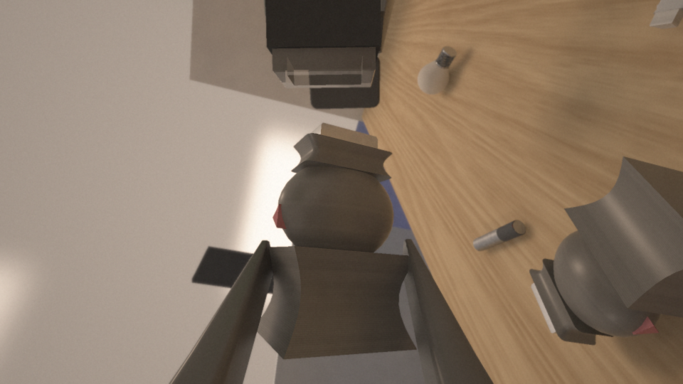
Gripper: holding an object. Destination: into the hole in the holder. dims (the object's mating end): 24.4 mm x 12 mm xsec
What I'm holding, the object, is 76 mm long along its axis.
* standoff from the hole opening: 1.97 cm
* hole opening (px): x=326, y=80
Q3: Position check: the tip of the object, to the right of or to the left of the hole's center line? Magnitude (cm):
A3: right, 0.67 cm
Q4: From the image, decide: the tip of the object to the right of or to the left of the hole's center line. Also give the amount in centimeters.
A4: right, 0.67 cm
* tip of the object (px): x=343, y=134
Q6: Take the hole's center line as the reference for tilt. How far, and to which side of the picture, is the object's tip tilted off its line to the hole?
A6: 4° to the right
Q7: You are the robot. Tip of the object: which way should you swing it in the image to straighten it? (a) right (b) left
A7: b
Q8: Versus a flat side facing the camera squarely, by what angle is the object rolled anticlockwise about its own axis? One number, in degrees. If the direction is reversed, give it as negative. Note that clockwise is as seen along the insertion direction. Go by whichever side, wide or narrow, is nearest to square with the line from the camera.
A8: -26
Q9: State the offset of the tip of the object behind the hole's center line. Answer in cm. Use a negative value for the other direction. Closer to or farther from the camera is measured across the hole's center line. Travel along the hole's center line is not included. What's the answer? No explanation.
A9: 0.53
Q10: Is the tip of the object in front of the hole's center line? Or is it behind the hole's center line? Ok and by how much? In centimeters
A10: behind, 0.53 cm
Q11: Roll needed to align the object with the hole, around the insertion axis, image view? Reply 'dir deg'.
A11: ccw 28
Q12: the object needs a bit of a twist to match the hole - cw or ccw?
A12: ccw
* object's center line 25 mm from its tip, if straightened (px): x=344, y=197
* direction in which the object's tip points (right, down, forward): [0.07, -0.98, 0.21]
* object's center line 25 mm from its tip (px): x=339, y=196
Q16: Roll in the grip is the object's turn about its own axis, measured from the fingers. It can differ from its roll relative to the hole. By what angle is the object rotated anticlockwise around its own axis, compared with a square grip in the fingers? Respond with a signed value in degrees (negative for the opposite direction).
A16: -28
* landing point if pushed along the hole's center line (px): x=343, y=83
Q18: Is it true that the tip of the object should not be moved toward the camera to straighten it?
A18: No
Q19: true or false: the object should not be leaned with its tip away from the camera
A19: true
